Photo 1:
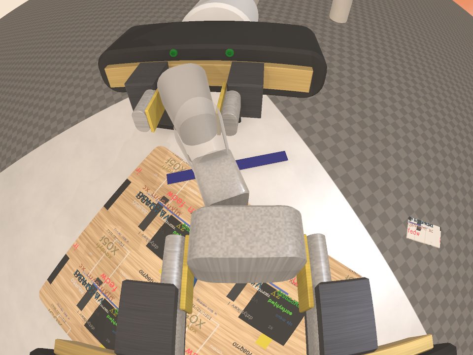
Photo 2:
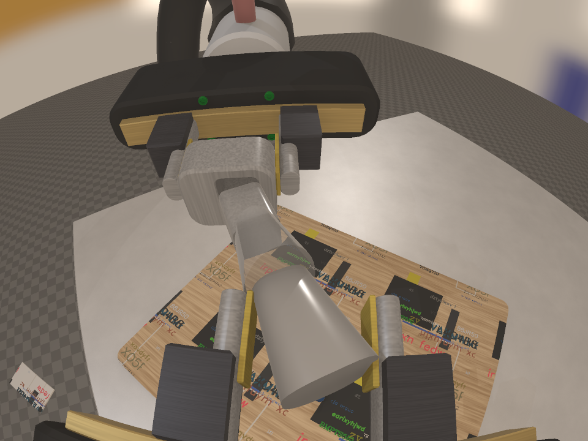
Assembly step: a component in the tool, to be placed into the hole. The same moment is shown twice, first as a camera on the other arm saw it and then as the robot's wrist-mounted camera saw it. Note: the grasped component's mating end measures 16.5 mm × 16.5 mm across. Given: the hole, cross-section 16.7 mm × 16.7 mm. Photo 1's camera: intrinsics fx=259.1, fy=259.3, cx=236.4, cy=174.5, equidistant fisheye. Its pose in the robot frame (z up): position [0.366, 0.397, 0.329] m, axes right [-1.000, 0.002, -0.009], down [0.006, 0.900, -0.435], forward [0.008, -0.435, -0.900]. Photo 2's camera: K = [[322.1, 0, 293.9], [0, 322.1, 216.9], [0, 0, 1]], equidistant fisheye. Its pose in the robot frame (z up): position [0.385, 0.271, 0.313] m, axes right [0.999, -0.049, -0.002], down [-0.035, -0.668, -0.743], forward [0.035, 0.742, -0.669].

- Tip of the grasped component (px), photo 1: [229, 207]
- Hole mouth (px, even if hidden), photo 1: [233, 221]
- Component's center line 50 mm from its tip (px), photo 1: [193, 116]
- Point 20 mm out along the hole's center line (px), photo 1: [233, 177]
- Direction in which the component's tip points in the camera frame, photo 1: [0.35, 0.80, -0.48]
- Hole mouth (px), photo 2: [238, 193]
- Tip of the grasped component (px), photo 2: [241, 201]
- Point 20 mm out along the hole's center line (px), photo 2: [235, 235]
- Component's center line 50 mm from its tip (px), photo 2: [293, 312]
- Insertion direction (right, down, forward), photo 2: [-0.05, -0.79, 0.61]
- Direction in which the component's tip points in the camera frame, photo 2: [-0.40, -0.67, 0.63]
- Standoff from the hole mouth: 5.5 mm
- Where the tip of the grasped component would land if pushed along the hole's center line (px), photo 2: [242, 191]
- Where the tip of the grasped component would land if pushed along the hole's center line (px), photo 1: [228, 220]
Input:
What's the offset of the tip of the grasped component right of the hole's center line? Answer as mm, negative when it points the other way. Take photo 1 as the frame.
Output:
-1.6
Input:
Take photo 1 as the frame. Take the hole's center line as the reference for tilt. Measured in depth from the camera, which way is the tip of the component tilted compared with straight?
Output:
Away from the camera
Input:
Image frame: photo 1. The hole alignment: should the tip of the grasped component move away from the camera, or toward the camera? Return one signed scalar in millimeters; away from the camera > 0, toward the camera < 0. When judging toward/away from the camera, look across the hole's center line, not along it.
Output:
+1.2
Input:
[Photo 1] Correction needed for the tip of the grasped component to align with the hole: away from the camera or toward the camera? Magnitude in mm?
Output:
Away, 1.2 mm
